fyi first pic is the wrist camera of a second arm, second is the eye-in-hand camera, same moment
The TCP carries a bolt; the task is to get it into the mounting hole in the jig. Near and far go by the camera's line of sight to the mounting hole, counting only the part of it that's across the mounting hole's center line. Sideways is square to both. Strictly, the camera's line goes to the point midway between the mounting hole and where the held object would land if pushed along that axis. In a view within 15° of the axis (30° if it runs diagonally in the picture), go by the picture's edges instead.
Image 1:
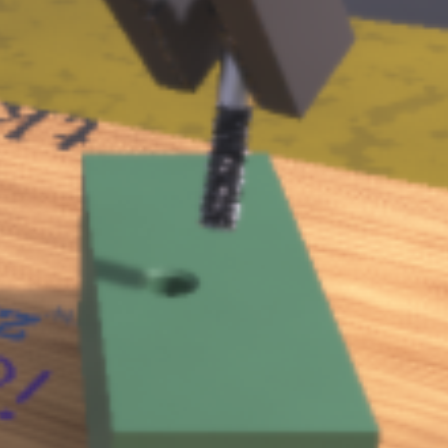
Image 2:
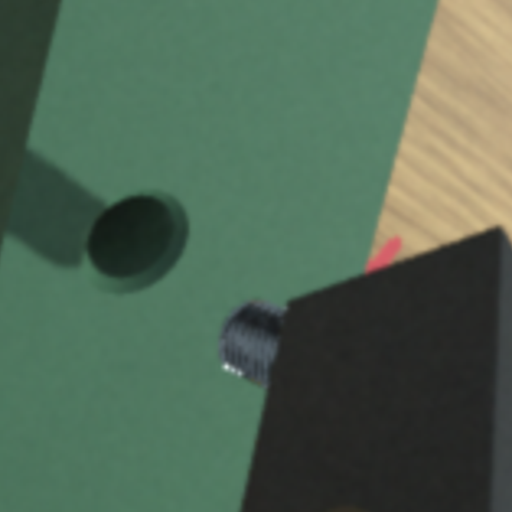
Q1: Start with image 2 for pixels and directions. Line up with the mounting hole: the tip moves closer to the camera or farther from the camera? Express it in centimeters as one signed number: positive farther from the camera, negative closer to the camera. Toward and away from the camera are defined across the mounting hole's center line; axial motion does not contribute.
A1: -0.65

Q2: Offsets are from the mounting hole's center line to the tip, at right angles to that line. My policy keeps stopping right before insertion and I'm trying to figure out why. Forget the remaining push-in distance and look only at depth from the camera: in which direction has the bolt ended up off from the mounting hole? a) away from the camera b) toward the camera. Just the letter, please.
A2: a

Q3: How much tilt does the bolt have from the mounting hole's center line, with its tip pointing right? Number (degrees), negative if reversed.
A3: -14

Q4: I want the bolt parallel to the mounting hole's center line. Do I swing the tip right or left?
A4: right
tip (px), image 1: [216, 226]
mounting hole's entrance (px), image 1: [169, 281]
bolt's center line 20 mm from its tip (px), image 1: [236, 92]
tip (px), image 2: [248, 335]
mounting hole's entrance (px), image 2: [135, 241]
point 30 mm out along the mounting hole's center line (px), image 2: [291, 448]
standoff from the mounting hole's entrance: 1.05 cm
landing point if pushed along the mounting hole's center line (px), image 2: [197, 272]
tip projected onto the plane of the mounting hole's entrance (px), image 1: [213, 290]
